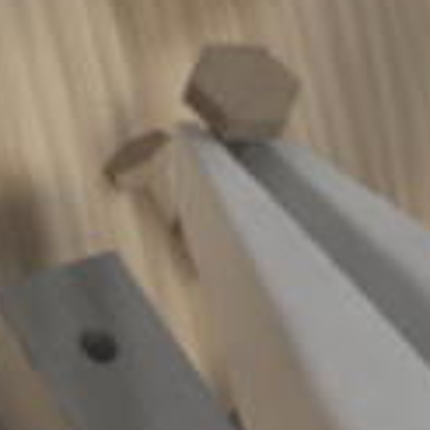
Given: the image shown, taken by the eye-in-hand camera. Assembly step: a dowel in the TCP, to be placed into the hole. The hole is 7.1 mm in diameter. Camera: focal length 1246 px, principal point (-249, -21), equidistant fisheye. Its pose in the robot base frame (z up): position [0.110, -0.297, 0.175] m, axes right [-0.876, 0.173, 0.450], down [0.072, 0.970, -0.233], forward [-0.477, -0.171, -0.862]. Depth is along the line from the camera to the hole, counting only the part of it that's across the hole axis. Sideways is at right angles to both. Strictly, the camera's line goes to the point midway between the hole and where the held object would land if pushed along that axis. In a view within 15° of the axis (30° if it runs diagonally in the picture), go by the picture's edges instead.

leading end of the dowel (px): (190, 231)
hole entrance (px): (98, 344)
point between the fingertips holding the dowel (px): (209, 144)
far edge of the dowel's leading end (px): (198, 219)
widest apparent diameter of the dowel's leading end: 38 px
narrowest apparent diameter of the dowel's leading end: 28 px
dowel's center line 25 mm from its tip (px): (237, 106)
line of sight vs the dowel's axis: 42 degrees
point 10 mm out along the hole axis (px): (129, 309)
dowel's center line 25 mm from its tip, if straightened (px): (284, 112)
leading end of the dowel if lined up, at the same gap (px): (193, 233)
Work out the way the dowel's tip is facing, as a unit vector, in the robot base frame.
[-0.25, 0.64, -0.73]
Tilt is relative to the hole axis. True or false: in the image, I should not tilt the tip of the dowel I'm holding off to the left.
False
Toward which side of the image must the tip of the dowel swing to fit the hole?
Left
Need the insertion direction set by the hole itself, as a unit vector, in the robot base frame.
[0.00, 0.56, -0.83]
